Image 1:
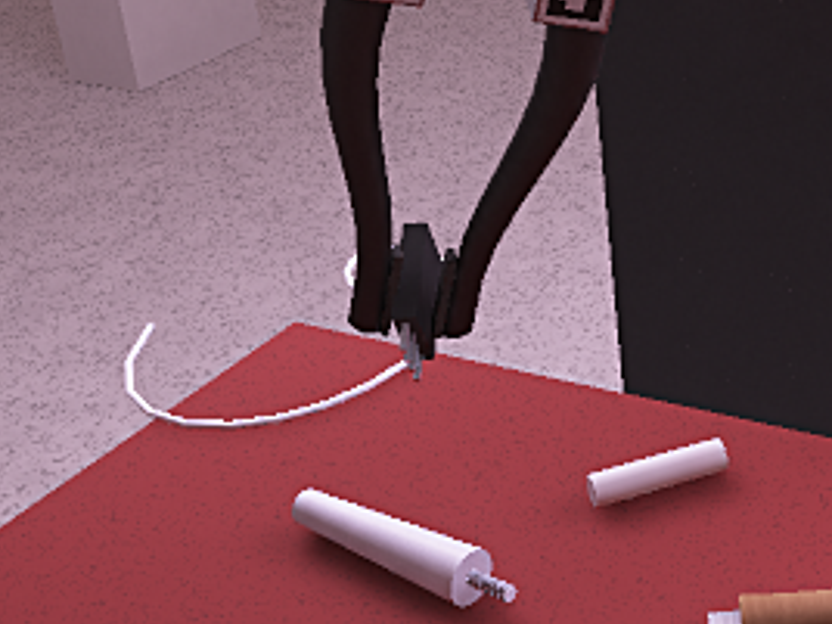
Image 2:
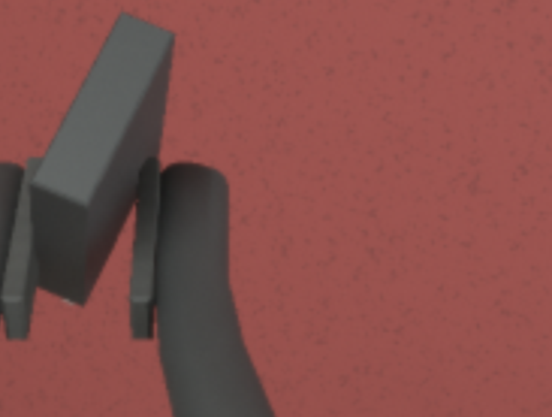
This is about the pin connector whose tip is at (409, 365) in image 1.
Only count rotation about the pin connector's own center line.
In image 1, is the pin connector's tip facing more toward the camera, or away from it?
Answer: Toward

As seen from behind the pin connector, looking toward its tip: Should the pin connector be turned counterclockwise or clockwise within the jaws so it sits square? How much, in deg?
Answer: Counterclockwise, 22 deg

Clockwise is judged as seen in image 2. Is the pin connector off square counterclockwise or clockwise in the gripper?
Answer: Clockwise

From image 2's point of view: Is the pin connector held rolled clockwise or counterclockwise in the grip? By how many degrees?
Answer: Clockwise, 22 deg

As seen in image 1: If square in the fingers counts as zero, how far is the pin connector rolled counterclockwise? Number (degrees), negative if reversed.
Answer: 22
